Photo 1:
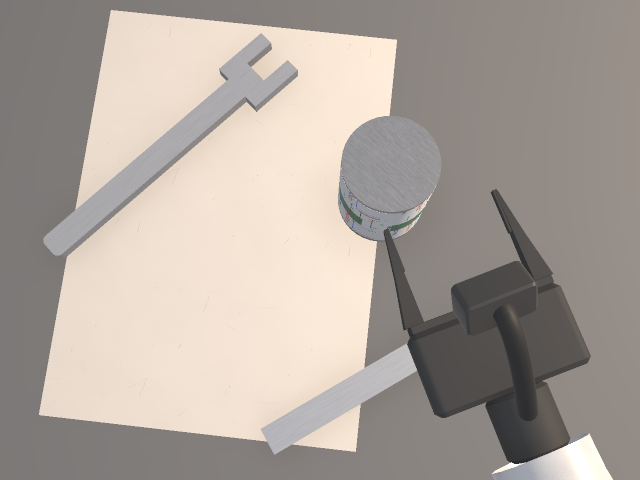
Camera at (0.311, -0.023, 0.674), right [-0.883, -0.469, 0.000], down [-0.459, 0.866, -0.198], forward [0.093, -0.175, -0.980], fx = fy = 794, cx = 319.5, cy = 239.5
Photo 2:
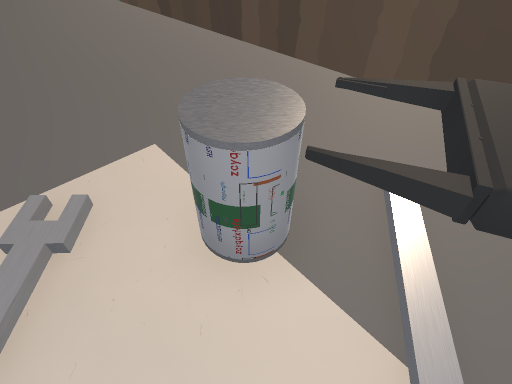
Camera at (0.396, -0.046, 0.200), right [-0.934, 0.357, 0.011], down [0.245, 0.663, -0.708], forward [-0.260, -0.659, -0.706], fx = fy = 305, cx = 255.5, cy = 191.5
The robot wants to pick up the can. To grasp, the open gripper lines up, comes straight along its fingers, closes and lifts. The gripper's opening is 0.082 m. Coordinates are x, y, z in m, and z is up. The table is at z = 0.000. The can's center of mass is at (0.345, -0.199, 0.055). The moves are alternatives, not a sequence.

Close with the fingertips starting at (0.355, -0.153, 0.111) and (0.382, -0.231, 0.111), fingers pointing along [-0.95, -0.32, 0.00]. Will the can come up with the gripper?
No

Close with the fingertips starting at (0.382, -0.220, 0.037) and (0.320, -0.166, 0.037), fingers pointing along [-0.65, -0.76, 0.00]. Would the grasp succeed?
Yes.
